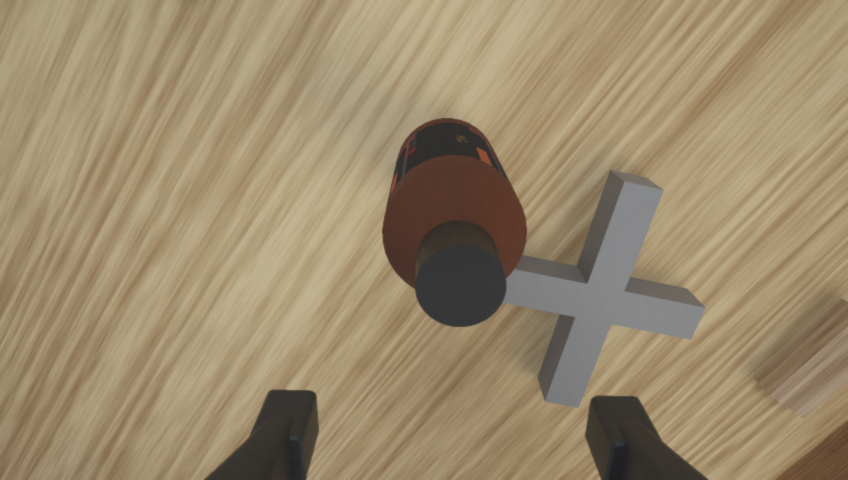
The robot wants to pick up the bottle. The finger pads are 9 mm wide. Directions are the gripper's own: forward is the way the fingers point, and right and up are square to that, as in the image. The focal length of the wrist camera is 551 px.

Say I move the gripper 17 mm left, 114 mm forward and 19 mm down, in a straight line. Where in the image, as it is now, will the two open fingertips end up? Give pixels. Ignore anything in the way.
(329, 267) and (466, 270)

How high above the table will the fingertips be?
89 mm

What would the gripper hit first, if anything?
The bottle

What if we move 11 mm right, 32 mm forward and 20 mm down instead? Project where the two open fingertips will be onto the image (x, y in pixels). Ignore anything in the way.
(384, 395) and (588, 399)

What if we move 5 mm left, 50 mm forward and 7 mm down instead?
(334, 320) and (524, 323)

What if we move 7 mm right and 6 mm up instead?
(351, 390) and (624, 395)
